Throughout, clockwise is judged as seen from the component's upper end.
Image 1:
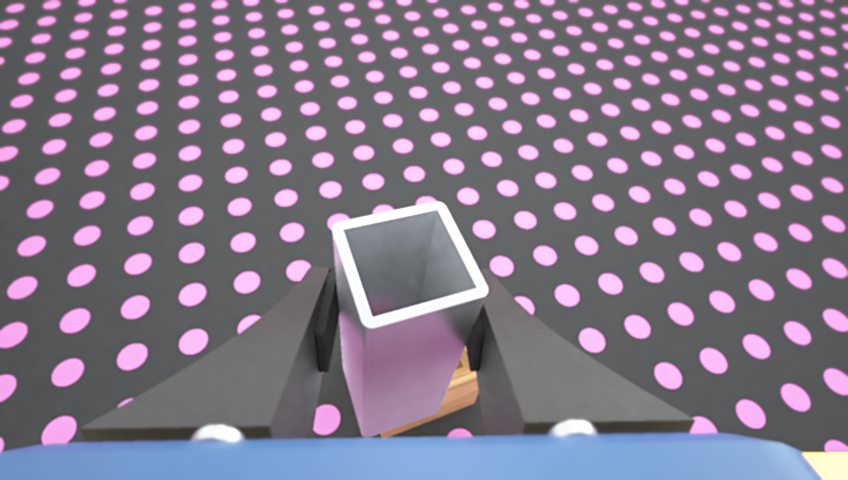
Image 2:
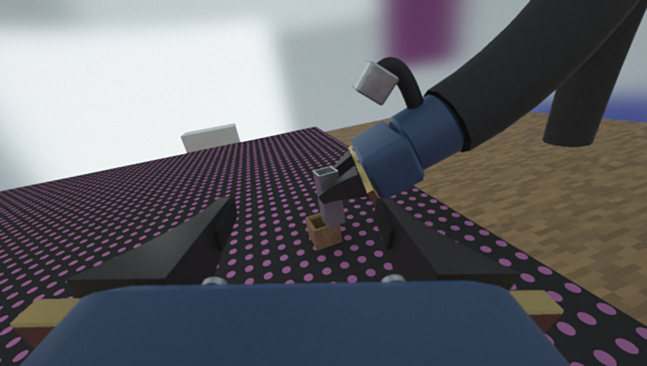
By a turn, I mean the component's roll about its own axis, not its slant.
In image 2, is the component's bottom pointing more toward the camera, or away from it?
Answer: Away
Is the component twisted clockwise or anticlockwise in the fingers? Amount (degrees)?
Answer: 19° anticlockwise
